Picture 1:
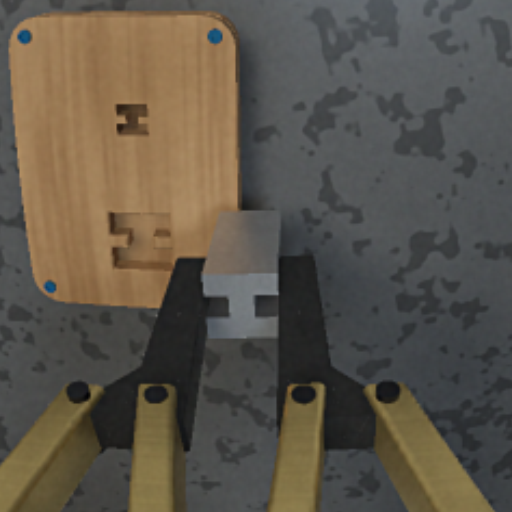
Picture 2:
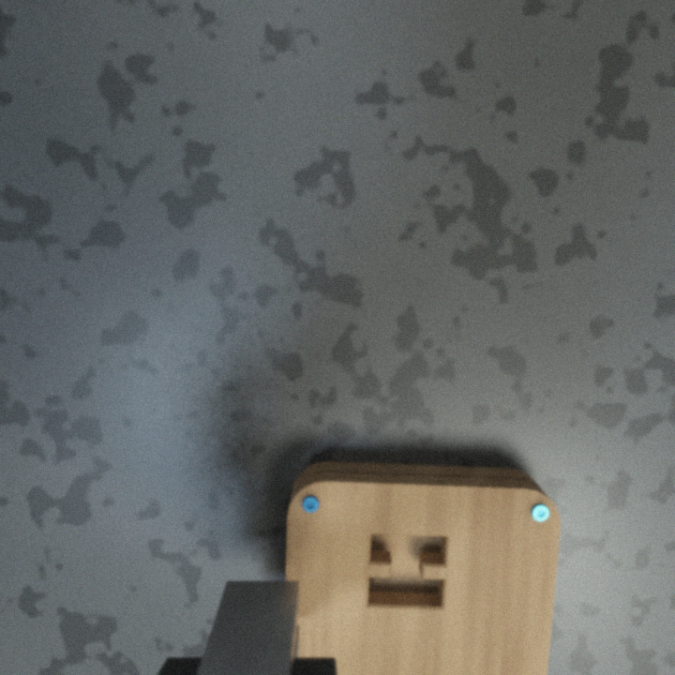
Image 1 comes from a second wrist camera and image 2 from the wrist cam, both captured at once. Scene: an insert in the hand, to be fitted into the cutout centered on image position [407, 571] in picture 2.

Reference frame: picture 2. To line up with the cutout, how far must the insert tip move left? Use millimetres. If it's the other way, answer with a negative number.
-34.2
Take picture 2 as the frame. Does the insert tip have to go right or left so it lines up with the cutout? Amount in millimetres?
Right, 34.2 mm
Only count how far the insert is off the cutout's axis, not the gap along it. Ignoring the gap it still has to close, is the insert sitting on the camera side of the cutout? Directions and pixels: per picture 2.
No
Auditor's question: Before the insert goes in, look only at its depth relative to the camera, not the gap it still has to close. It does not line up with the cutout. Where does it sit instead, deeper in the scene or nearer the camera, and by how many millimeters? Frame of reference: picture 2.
Deeper in the scene, 5.6 mm
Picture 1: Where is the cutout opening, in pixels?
(140, 243)
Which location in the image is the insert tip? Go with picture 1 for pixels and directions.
(251, 238)
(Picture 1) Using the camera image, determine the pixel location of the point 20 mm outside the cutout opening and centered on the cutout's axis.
(125, 274)
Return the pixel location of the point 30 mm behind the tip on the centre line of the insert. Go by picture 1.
(244, 289)
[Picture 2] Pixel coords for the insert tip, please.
(263, 613)
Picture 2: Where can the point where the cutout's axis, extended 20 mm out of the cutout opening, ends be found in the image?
(416, 617)
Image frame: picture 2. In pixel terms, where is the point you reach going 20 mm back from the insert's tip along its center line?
(252, 671)
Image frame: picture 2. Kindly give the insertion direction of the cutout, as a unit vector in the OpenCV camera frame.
[0.00, -0.14, 0.99]
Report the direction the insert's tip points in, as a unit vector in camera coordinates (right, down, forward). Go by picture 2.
[0.00, -0.16, 0.99]
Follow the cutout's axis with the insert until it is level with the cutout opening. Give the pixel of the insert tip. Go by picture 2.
(268, 592)
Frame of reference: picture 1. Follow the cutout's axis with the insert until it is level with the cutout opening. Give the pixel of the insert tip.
(253, 225)
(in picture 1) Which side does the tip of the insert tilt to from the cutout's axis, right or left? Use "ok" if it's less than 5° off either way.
ok
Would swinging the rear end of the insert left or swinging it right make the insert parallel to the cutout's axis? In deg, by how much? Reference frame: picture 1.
0°
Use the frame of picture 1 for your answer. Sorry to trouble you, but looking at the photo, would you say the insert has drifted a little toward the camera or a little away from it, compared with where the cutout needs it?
toward
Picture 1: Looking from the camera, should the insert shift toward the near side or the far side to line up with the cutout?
Far side
